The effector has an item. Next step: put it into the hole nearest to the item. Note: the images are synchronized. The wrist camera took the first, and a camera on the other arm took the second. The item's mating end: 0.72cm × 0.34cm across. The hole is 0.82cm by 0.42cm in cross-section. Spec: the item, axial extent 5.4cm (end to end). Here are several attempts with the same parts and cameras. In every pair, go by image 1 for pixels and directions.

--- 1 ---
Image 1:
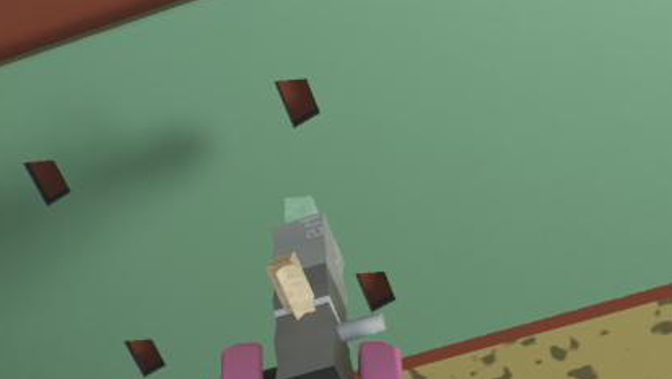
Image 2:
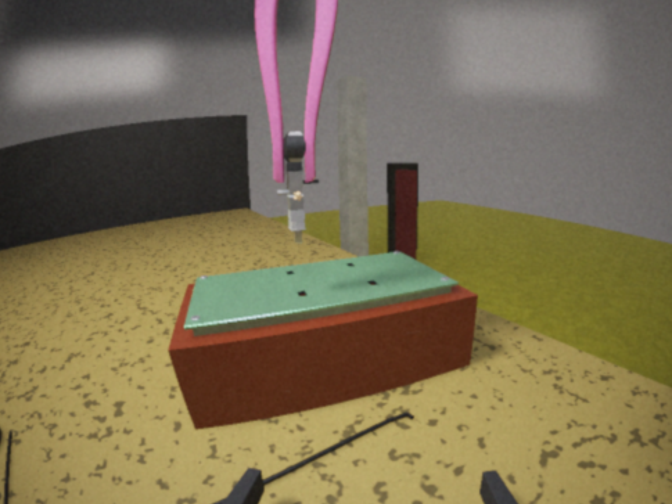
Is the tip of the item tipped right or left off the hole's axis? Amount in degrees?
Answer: 0 degrees
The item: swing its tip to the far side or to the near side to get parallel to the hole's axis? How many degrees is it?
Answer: 0 degrees
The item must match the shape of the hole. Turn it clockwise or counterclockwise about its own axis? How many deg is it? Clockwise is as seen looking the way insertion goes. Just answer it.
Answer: 0 degrees
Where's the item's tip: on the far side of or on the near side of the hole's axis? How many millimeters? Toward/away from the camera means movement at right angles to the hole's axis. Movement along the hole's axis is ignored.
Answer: 0.3 mm to the far side
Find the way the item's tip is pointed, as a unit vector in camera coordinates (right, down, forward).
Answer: [-0.01, -0.59, 0.81]

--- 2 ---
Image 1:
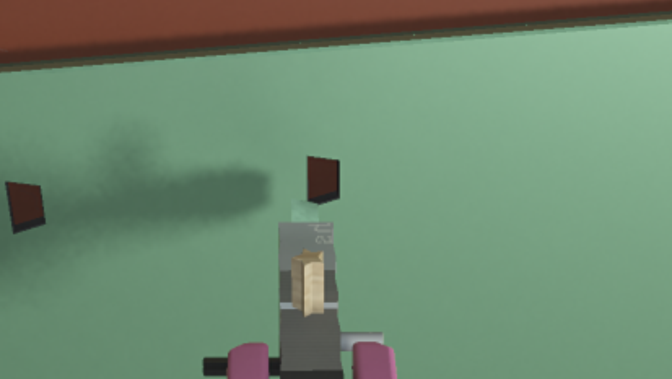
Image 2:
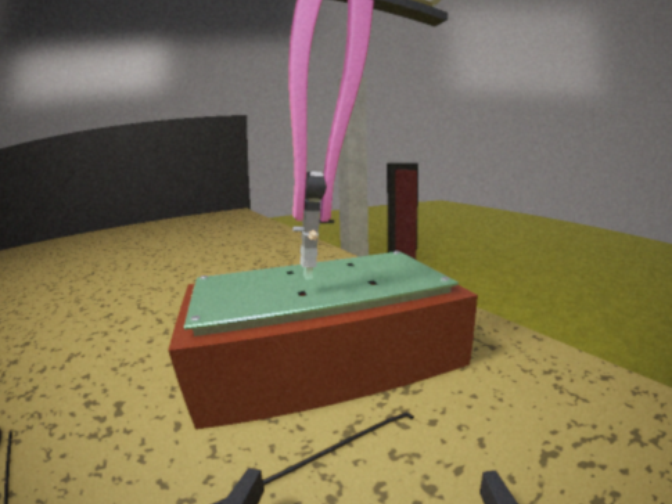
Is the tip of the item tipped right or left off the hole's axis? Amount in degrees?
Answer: 6 degrees right
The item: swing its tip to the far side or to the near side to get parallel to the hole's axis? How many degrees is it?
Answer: 2 degrees to the near side
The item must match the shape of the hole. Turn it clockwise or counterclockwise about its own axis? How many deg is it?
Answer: 1 degree counterclockwise
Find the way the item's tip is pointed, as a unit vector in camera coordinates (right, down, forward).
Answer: [0.01, -0.57, 0.82]

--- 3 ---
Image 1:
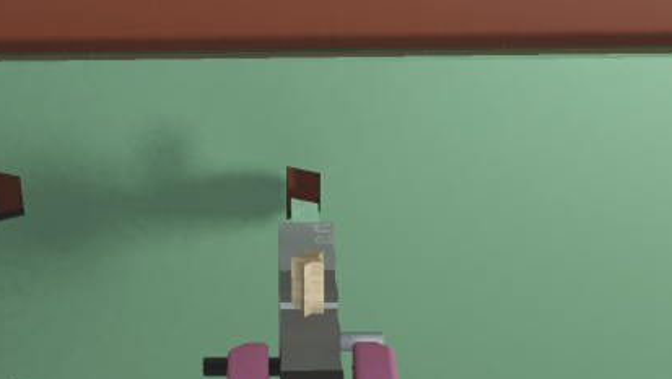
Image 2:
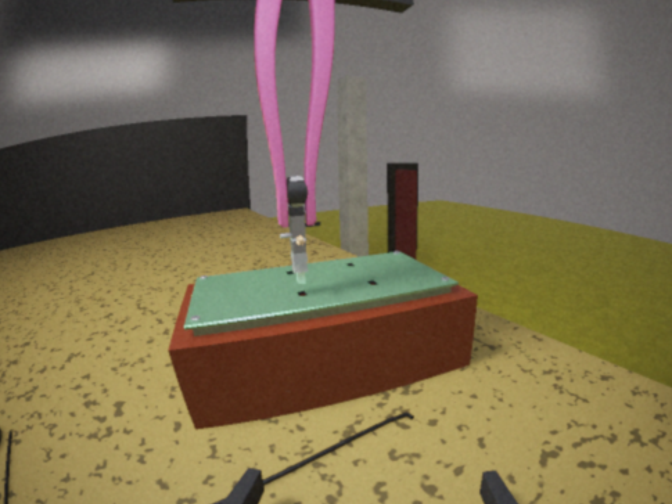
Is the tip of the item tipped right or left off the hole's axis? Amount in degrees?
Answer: 0 degrees
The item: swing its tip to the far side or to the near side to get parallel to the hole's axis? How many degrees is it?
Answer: 0 degrees
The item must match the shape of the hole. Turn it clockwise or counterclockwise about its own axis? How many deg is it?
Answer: 0 degrees
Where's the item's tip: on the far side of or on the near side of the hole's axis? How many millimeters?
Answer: 0.0 mm
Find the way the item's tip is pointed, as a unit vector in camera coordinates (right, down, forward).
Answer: [0.01, -0.57, 0.82]

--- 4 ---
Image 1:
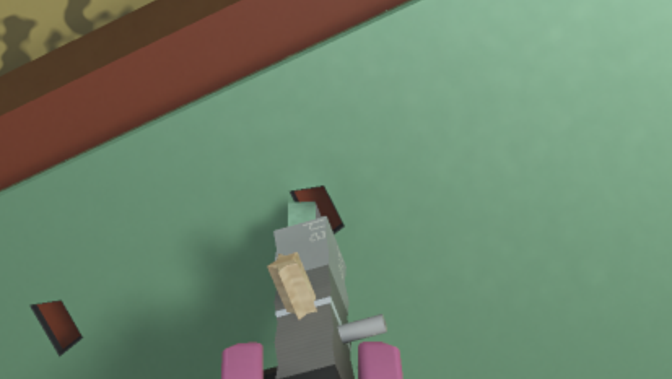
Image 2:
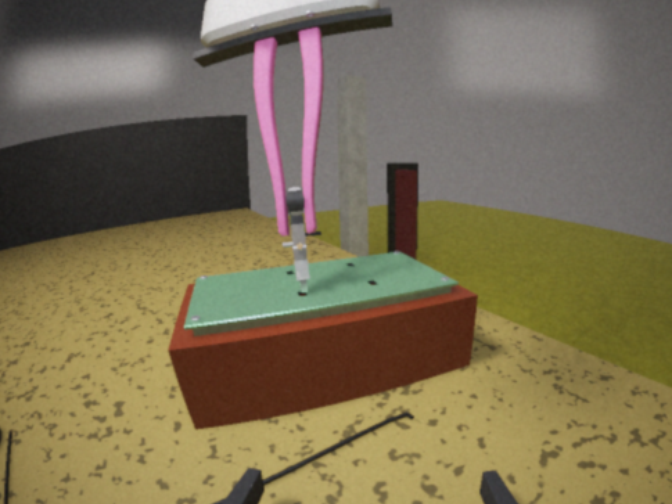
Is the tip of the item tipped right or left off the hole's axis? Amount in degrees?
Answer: 9 degrees left
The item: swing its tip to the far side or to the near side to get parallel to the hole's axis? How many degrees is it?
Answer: 12 degrees to the far side
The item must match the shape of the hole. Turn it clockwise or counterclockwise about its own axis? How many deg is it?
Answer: 8 degrees counterclockwise
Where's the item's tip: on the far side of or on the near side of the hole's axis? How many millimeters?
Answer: 0.9 mm to the far side
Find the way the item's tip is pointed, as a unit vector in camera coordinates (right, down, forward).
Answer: [0.01, -0.57, 0.82]
